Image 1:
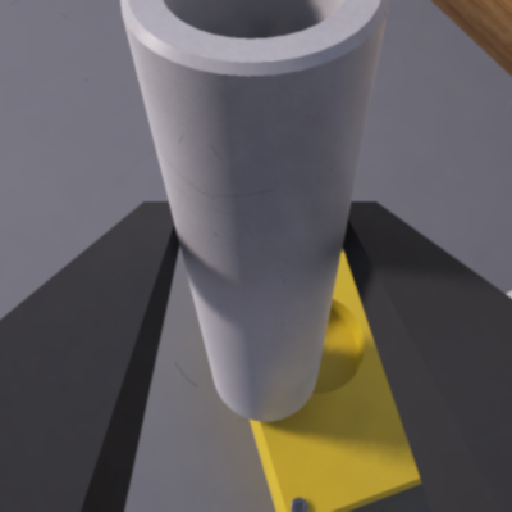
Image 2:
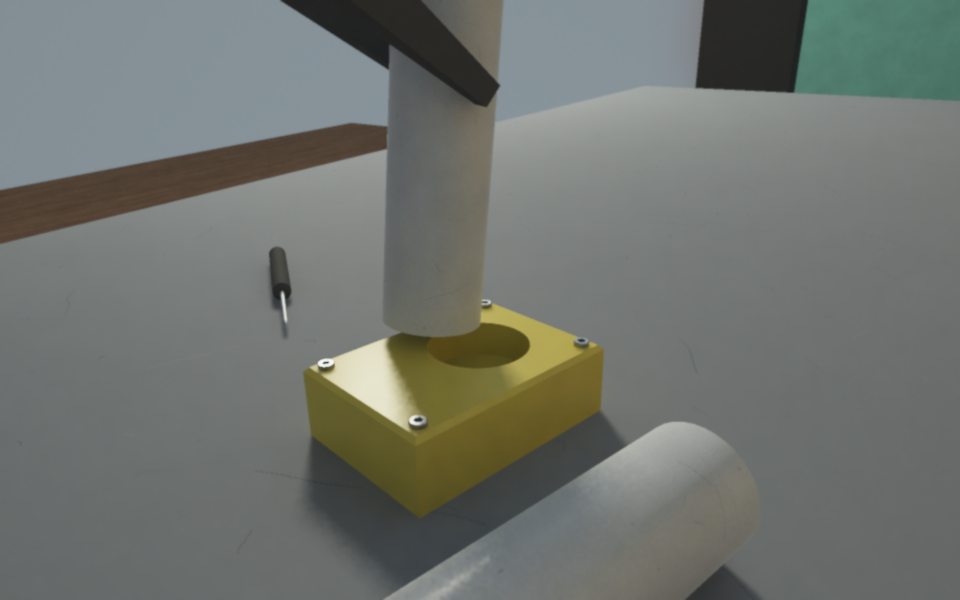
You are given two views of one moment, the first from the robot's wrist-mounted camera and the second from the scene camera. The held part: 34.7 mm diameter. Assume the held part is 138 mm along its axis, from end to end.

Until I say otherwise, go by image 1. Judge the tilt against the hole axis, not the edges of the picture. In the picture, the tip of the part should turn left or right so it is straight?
left
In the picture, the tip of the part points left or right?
right
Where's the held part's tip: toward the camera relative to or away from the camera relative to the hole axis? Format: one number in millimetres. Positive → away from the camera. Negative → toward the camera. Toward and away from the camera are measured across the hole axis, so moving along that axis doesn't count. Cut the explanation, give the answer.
-14.8
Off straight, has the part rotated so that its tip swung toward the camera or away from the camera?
Toward the camera
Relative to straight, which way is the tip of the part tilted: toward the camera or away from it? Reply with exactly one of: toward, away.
toward
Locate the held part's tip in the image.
x=265, y=367
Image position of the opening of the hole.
x=314, y=341
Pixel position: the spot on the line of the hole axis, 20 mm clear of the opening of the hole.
x=321, y=323
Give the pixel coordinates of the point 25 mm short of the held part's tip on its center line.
x=264, y=336
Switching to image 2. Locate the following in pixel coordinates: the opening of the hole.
x=478, y=343
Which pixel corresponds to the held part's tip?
x=431, y=319
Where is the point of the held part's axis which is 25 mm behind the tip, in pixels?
x=435, y=250
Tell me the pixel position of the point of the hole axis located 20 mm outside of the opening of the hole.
x=477, y=289
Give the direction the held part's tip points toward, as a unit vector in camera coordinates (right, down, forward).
[-0.07, 0.95, 0.30]
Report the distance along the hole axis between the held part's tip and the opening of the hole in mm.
4.3 mm
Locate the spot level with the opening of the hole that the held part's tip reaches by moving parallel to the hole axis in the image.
x=432, y=330
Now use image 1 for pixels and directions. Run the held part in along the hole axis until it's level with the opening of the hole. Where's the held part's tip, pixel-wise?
x=264, y=370
